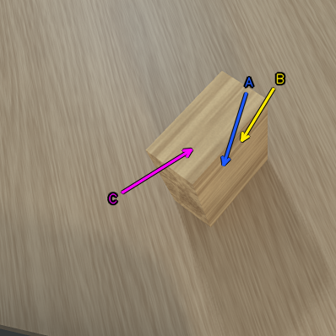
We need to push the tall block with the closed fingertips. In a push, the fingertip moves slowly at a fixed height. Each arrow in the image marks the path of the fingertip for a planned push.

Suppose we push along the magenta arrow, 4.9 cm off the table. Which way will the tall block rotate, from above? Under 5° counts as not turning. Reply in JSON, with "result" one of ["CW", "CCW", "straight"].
{"result": "straight"}
